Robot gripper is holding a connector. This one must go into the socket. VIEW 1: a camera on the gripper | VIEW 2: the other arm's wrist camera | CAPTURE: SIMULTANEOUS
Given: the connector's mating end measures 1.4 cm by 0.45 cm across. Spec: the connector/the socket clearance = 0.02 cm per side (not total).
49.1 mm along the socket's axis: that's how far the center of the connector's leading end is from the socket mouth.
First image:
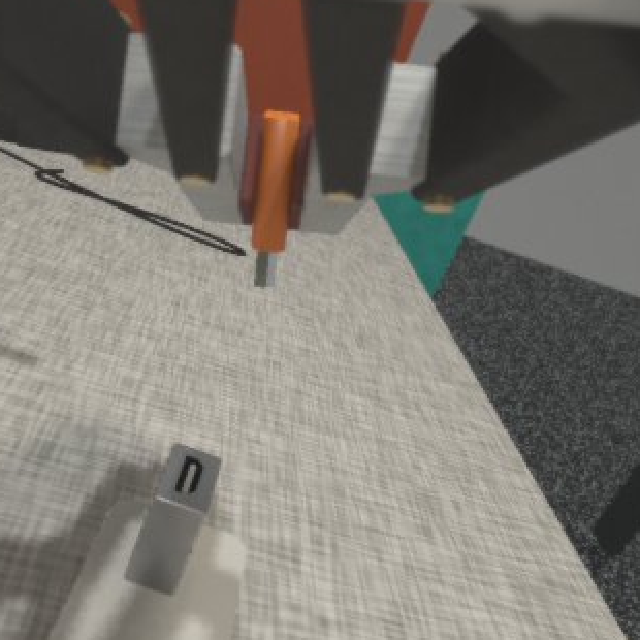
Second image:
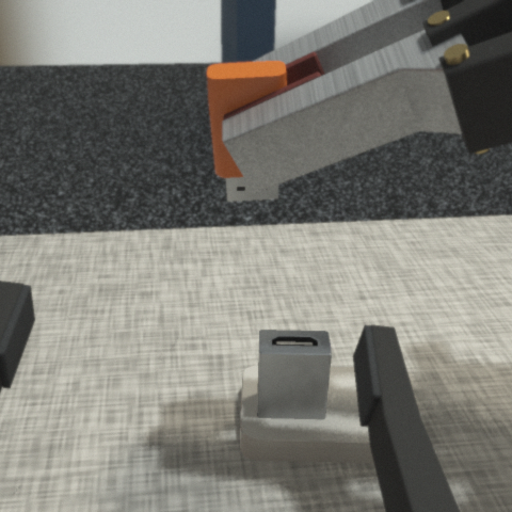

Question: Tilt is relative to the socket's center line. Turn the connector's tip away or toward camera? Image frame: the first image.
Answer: away

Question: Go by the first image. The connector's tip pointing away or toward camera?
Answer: toward

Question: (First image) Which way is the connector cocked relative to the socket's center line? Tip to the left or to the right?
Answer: Right

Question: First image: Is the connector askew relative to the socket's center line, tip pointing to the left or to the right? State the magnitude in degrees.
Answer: Right, 14°

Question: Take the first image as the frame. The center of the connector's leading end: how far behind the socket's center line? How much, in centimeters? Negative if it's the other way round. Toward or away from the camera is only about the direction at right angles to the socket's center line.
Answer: +1.41

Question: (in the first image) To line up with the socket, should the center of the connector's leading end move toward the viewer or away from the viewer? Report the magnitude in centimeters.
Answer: Toward, 1.41 cm
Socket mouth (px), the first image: (190, 475)
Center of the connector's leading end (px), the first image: (265, 279)
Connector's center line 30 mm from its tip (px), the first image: (278, 148)
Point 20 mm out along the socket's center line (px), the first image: (215, 409)
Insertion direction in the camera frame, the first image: [-0.34, 0.85, 0.39]
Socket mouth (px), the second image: (294, 341)
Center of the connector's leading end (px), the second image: (252, 195)
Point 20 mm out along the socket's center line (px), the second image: (298, 287)
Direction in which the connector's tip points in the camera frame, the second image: [0.05, 0.68, 0.73]
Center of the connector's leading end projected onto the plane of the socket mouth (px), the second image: (250, 340)
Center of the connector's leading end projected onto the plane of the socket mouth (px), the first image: (201, 443)
